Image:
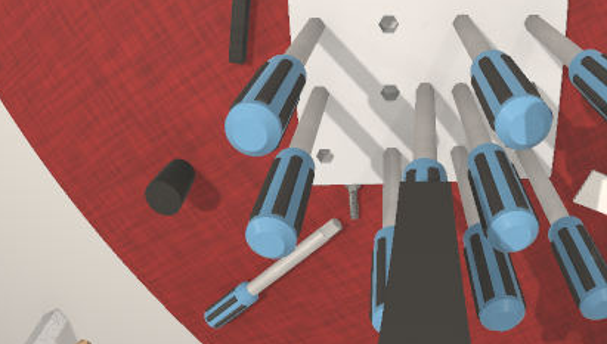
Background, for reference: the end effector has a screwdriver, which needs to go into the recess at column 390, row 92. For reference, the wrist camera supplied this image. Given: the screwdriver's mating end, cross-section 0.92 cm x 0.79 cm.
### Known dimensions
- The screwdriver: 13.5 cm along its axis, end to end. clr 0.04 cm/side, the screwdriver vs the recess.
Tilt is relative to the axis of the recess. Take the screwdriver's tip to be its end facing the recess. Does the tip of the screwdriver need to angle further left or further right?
Further left
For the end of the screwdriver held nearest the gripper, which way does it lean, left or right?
left
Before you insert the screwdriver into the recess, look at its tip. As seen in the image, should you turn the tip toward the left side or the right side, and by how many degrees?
The left side, 4 degrees
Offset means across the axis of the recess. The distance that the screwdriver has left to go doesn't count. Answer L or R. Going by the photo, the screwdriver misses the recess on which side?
R
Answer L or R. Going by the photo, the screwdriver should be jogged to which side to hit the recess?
L
